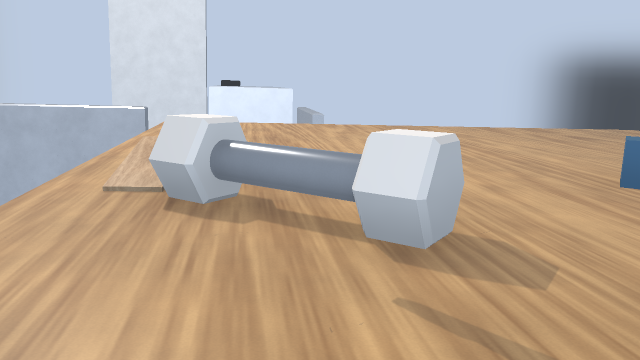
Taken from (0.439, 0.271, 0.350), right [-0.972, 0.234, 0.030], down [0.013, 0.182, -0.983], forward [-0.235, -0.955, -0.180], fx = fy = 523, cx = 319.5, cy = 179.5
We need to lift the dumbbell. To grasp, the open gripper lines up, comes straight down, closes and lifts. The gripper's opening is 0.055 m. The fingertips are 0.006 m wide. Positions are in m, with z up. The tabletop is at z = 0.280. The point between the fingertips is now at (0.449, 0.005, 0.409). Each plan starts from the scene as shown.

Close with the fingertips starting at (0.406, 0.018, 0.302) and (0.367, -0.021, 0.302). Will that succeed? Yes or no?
Yes

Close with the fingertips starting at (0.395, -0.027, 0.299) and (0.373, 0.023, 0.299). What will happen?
A finger hits the dumbbell on the way in.

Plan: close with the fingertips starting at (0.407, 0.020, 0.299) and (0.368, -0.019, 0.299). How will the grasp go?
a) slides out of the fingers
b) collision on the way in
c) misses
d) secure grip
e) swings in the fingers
d

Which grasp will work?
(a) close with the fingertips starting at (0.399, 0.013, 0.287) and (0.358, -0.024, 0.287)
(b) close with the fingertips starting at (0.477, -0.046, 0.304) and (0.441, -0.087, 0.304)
(a)

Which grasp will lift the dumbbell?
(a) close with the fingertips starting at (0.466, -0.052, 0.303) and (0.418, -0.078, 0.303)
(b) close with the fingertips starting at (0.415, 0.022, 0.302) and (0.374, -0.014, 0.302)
(b)

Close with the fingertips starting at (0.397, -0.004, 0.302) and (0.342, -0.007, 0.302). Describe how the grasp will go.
A finger hits the dumbbell on the way in.
